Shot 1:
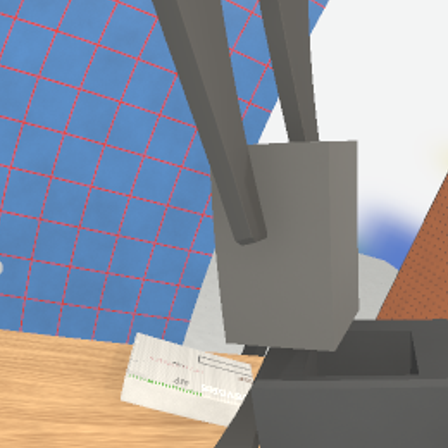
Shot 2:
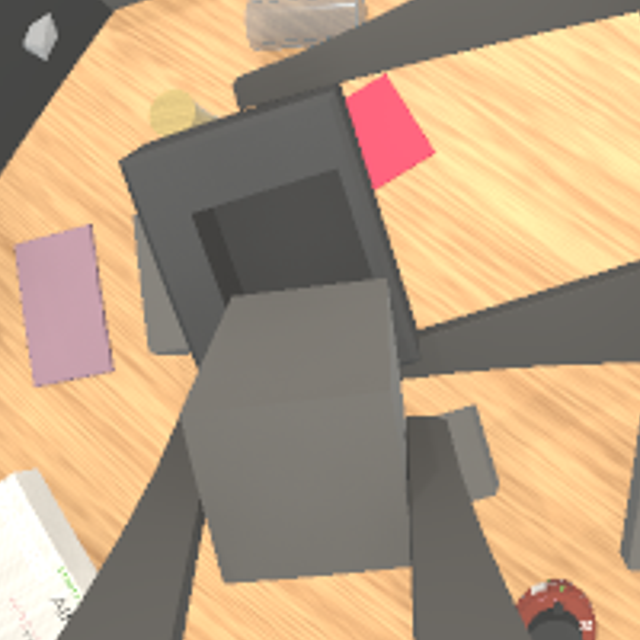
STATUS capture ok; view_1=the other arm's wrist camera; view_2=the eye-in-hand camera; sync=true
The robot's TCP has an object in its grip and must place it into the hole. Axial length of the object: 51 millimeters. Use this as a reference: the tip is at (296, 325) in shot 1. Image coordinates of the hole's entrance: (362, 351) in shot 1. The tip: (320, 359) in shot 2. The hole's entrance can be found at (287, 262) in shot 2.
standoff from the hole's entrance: 8.8 mm
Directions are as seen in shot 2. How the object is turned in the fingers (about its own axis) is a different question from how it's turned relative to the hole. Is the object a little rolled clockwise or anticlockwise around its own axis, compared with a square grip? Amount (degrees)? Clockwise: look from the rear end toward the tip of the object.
8° anticlockwise
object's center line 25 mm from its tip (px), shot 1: (291, 240)
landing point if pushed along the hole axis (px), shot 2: (322, 343)
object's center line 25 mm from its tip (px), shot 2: (312, 415)
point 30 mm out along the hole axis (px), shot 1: (359, 251)
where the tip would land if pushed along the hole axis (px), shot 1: (298, 353)
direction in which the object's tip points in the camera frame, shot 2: [-0.04, -0.28, 0.96]
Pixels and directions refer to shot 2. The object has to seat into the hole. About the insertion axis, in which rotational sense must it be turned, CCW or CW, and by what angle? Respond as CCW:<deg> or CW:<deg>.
CCW:10
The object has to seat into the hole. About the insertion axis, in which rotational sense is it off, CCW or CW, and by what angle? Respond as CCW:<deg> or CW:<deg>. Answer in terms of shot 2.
CW:10
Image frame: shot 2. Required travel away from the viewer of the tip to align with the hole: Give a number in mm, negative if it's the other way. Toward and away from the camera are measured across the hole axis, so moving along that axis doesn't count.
-15.5
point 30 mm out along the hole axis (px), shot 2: (271, 314)
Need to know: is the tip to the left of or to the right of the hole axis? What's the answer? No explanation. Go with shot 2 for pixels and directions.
right
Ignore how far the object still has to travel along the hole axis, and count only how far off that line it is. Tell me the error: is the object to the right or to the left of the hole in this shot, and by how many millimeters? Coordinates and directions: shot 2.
To the right, 10.6 millimeters
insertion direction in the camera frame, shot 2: [-0.04, -0.28, 0.96]
